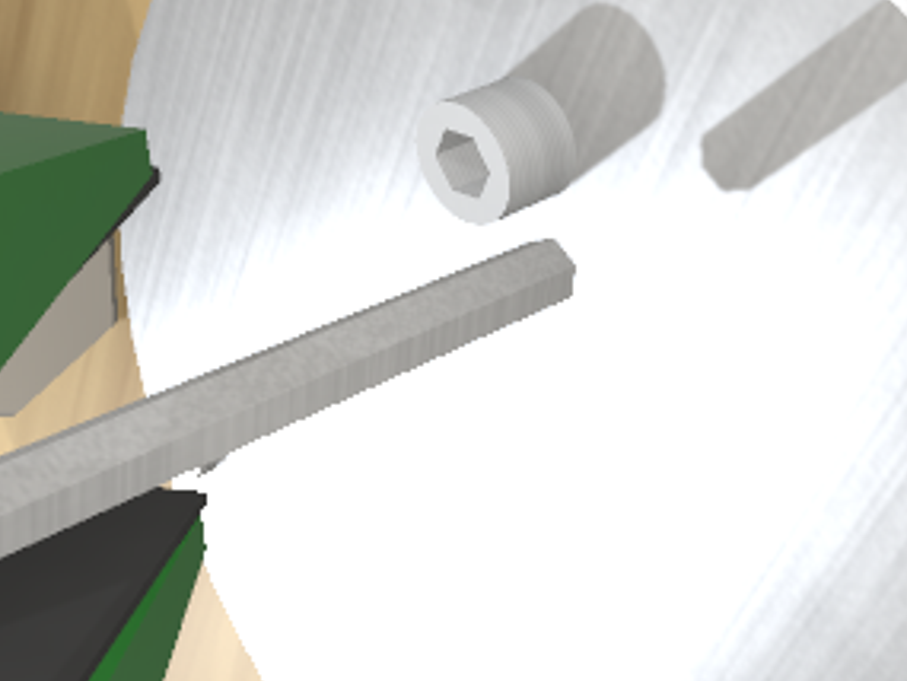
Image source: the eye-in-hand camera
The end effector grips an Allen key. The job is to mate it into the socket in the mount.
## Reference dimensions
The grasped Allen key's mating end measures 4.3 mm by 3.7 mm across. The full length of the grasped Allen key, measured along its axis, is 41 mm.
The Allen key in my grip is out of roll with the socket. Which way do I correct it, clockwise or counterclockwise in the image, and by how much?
Clockwise, by 21°.
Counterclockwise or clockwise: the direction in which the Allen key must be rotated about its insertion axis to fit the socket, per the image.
clockwise
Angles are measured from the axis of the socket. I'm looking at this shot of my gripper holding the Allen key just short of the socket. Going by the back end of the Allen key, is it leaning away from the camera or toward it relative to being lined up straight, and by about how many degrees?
Toward the camera, 5°
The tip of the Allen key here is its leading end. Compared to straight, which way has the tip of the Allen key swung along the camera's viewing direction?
Away from the camera
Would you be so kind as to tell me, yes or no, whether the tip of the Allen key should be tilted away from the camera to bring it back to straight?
No
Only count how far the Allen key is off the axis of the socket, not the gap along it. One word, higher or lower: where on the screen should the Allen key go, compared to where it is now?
higher
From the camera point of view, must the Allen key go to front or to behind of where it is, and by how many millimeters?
To behind, 3.9 mm
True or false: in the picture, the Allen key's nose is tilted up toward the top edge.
False
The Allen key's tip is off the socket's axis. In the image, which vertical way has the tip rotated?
Down
